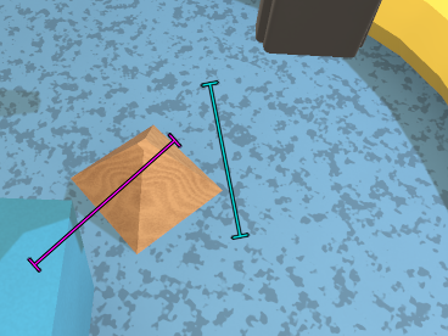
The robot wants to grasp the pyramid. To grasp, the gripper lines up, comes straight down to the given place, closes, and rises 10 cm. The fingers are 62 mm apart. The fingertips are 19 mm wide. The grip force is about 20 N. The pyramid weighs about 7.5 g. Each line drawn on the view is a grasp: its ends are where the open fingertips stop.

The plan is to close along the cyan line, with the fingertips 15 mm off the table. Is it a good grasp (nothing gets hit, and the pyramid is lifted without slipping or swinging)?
No
